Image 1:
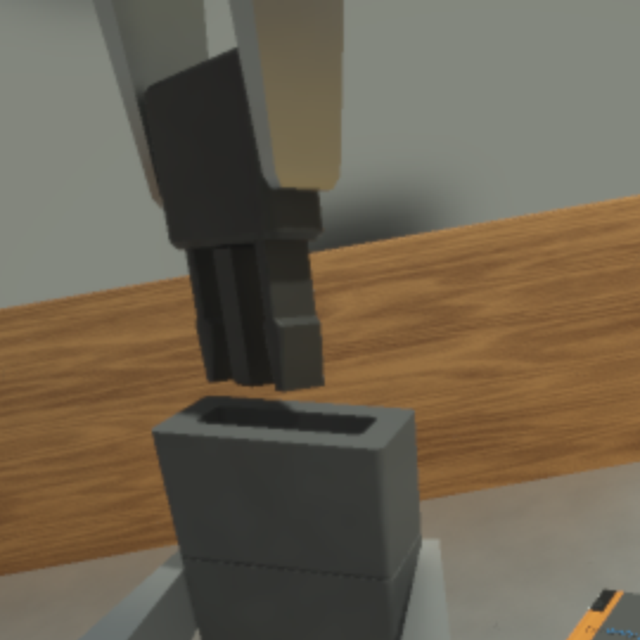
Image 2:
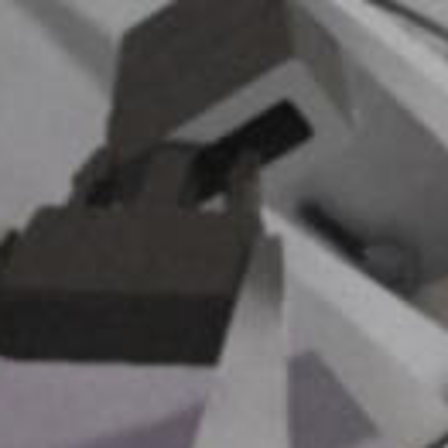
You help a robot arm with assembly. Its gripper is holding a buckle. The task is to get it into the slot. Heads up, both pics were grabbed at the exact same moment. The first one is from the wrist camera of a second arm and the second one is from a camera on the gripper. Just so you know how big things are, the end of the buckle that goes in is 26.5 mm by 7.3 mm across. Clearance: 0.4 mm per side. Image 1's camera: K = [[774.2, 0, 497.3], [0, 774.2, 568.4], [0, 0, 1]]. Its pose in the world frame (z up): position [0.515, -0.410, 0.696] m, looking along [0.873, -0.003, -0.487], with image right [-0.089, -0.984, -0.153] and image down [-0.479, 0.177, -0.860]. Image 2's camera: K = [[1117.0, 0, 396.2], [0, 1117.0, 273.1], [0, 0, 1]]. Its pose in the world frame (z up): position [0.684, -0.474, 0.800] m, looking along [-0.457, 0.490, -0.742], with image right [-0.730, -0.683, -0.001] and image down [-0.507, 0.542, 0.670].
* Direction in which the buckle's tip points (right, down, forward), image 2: [0.02, -0.52, 0.85]
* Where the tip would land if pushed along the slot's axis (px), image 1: (267, 407)
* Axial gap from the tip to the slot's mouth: 3.9 mm
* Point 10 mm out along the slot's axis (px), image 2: (229, 196)
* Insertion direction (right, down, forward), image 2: [-0.13, -0.60, 0.79]
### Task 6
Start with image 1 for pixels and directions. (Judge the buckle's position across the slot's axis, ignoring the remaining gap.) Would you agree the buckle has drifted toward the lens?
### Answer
No
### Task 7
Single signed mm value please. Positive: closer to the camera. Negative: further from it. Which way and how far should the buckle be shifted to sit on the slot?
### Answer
6.7
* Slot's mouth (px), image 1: (287, 419)
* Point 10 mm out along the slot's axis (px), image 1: (277, 355)
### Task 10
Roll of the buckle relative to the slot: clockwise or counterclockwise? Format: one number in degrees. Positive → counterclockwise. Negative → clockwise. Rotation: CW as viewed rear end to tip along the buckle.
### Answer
-33
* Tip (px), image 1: (263, 383)
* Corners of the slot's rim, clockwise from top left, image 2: (139, 186), (287, 95), (318, 134), (173, 222)
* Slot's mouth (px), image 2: (228, 160)
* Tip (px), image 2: (179, 171)
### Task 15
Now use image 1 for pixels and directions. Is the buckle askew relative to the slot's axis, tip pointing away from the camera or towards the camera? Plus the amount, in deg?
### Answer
Towards, 10 degrees
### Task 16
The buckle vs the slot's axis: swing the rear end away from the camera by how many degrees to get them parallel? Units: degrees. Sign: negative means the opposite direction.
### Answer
-10
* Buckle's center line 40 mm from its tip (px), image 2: (117, 321)
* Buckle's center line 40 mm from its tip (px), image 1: (221, 93)
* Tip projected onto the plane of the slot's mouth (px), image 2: (180, 157)
